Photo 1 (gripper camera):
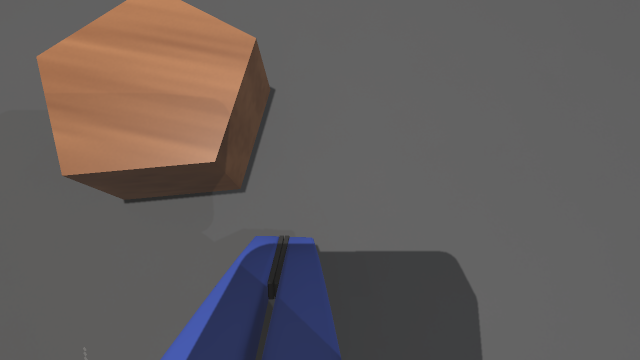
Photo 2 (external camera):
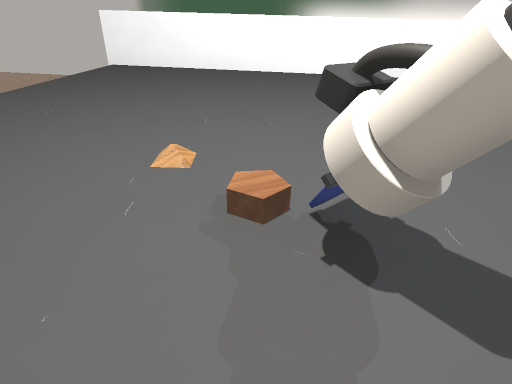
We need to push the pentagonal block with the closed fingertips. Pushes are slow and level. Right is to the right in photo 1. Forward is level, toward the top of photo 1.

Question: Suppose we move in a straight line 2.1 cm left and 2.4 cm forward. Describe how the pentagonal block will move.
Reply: It slides along with almost no turn.
